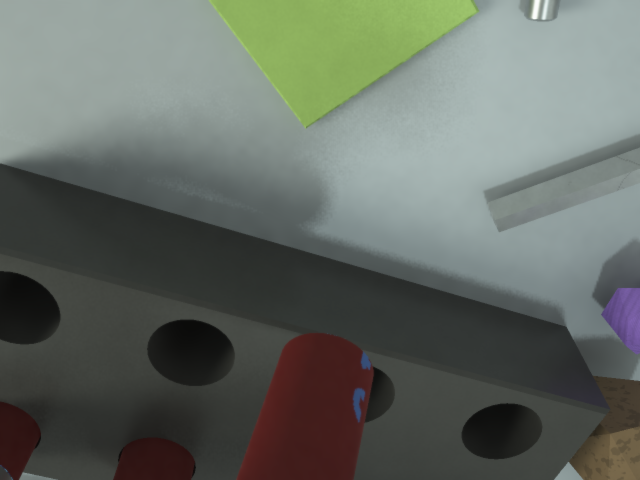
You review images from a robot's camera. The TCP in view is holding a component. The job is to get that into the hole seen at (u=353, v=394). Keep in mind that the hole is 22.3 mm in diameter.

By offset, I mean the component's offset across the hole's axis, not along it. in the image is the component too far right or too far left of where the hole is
too far left
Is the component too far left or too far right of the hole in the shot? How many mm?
Left, 6.1 mm
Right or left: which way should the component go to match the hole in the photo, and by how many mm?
Right, 6.1 mm
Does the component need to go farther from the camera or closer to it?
Farther from the camera, by 26.2 mm.
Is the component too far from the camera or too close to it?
Too close to the camera, by 26.2 mm.
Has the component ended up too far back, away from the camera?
No
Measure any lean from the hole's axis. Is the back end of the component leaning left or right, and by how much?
Left, 12°
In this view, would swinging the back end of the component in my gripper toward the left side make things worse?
Yes
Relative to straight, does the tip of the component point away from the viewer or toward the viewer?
toward
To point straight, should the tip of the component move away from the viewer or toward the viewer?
away
